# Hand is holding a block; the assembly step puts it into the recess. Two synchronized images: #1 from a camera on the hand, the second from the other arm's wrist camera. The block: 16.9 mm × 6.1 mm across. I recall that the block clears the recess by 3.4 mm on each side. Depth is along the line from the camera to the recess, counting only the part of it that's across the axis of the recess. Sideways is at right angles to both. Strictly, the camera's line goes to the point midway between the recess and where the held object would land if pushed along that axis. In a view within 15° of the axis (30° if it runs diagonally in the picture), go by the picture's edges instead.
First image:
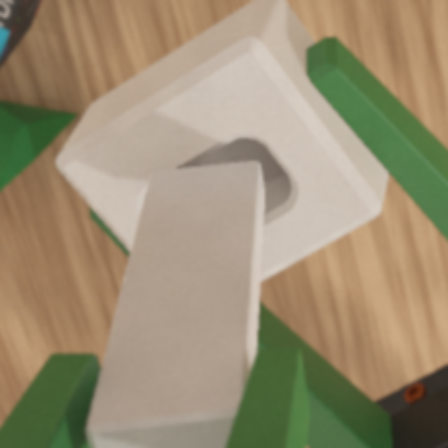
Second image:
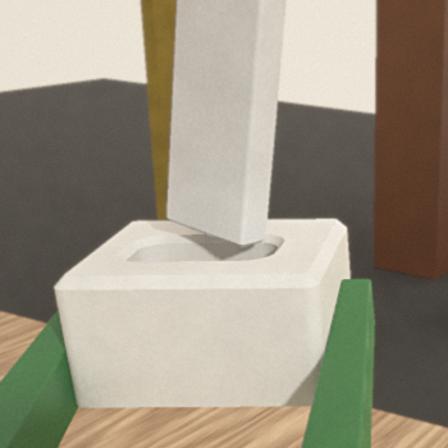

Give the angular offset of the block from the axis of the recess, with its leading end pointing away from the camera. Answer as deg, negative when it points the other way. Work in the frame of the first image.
9.0
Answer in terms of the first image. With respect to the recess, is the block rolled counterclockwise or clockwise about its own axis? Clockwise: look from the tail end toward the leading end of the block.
clockwise
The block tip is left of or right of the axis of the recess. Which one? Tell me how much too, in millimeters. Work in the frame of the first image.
left, 2.2 mm
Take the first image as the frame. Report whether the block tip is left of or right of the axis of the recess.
left
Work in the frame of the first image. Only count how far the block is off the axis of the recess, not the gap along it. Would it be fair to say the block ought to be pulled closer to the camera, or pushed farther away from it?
pushed
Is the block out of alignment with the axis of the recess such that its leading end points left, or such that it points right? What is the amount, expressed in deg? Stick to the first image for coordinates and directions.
left, 5.2°
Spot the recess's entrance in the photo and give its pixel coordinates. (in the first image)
[216, 199]
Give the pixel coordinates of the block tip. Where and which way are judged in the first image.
[208, 183]
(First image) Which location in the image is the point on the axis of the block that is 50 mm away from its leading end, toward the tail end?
[187, 322]
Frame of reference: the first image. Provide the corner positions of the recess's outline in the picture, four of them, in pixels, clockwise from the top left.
[132, 202], [251, 131], [301, 196], [184, 264]
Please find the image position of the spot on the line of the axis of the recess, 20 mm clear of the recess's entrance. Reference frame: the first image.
[190, 262]
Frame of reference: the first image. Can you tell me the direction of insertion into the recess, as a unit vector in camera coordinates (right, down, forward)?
[0.00, -0.58, 0.82]
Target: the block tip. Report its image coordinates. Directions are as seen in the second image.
[215, 232]
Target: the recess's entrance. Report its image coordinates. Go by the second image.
[202, 247]
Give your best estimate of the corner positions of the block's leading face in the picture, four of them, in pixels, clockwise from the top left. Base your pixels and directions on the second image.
[170, 221], [191, 217], [260, 242], [241, 247]
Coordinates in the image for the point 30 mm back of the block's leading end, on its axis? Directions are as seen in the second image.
[228, 47]
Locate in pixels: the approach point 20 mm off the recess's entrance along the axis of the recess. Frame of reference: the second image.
[186, 124]
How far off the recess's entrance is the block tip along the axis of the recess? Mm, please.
1.6 mm
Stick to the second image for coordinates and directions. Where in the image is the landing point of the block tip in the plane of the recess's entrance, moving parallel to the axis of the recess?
[216, 241]
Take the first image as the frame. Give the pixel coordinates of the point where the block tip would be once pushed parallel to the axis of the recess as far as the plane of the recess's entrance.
[210, 178]
